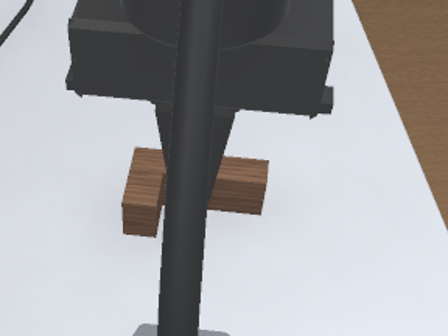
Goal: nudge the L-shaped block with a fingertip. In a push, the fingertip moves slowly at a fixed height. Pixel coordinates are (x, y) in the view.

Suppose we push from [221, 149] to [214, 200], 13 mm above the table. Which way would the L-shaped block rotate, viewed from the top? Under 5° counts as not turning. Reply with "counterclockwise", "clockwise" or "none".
clockwise
